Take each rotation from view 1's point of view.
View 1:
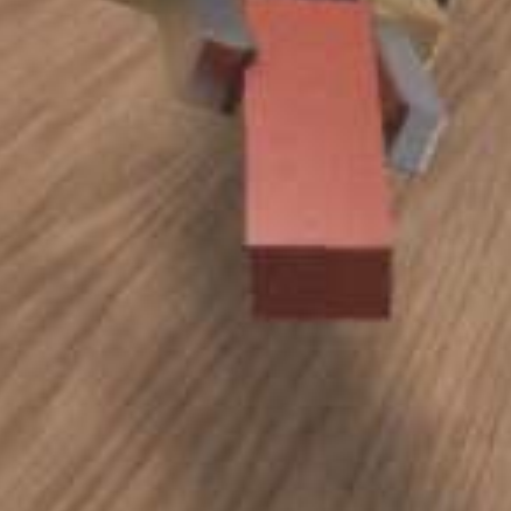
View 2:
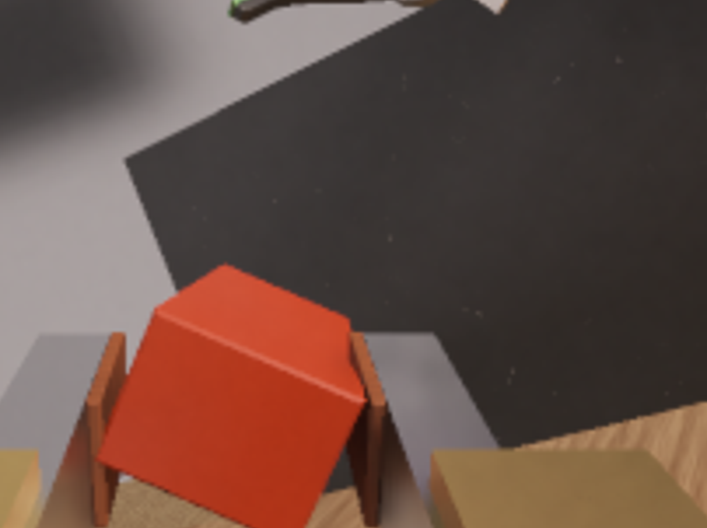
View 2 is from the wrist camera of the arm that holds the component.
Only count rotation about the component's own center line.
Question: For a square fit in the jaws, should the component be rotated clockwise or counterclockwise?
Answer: Clockwise
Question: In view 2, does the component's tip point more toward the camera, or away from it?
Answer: Away
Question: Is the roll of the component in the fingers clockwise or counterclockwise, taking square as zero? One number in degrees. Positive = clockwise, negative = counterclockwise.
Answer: -23
